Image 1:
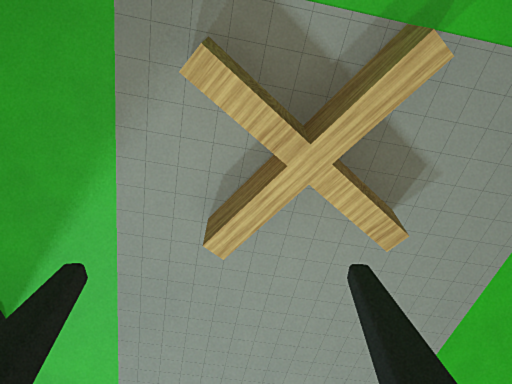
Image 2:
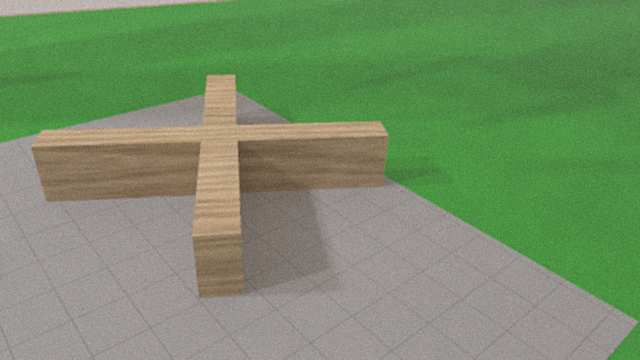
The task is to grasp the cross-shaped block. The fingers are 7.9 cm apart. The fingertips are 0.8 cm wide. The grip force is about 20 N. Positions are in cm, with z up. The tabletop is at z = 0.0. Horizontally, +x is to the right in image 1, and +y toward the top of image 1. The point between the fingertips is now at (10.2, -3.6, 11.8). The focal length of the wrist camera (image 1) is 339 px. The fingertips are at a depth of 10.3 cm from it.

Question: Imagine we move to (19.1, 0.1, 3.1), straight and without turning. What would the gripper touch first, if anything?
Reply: Nothing

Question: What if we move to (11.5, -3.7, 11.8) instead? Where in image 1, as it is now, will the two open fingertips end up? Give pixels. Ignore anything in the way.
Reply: (130, 273) and (390, 274)

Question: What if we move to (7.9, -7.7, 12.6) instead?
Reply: (36, 378) and (268, 377)
